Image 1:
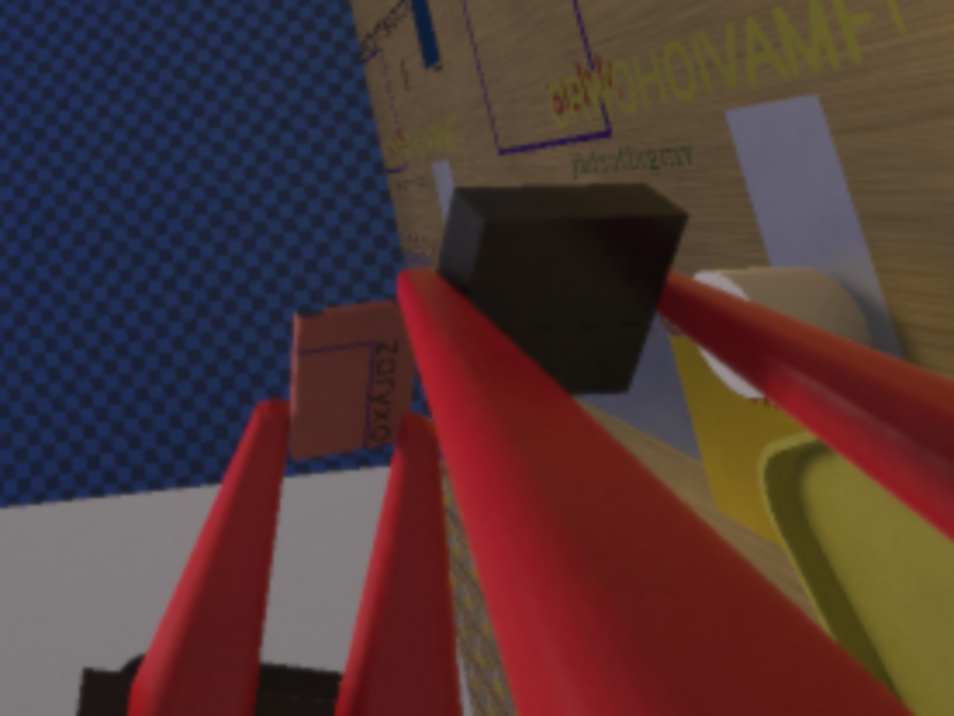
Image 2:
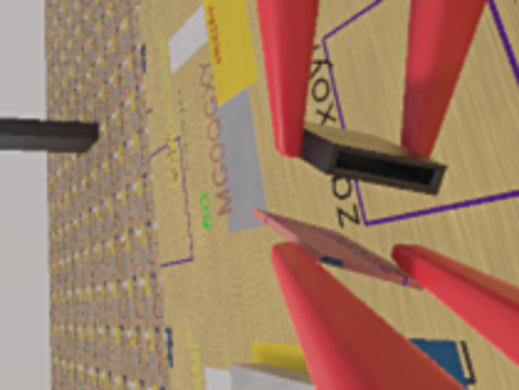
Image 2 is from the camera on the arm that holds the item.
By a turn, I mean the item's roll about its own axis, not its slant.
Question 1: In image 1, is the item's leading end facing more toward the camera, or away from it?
toward
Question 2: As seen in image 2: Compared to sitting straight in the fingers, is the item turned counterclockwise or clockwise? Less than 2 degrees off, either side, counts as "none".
clockwise
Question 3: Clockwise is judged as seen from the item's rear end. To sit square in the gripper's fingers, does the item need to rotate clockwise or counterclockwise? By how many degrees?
15.9 degrees counterclockwise
